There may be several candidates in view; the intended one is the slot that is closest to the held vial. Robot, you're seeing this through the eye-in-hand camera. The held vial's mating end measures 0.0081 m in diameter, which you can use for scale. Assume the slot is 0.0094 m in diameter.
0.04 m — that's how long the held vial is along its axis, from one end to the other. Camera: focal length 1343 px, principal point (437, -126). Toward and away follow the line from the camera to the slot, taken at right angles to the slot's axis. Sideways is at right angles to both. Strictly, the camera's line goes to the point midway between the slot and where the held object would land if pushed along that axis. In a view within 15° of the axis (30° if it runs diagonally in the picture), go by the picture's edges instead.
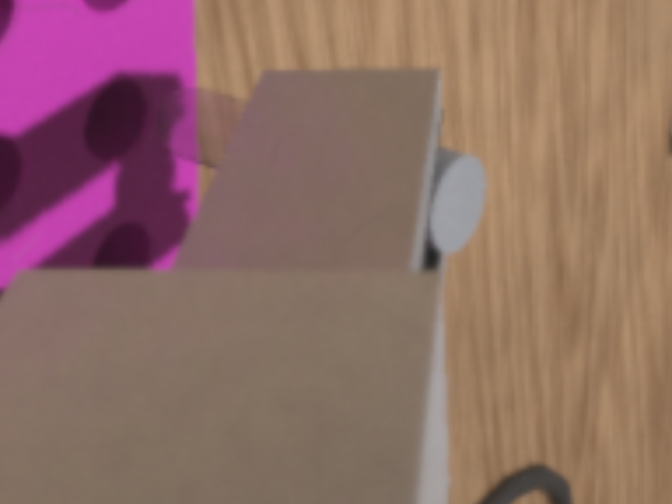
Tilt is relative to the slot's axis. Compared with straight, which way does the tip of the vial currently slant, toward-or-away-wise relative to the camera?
Away from the camera

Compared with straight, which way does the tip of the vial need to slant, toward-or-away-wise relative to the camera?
Toward the camera

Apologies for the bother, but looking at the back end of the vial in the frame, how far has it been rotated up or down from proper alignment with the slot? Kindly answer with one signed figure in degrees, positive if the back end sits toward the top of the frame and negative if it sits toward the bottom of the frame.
+2°
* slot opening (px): (119, 121)

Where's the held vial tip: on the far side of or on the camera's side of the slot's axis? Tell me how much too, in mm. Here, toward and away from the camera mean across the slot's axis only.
far side, 3.3 mm

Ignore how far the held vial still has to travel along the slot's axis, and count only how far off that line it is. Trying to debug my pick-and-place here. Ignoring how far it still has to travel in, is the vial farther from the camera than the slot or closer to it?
Farther

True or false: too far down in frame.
False

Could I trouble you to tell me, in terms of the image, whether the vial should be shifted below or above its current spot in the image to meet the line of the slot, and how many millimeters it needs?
Below, 2.5 mm
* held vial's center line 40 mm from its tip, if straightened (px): (457, 219)
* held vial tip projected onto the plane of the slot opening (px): (146, 107)
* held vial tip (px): (168, 115)
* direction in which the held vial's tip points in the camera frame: [-0.82, -0.12, 0.55]
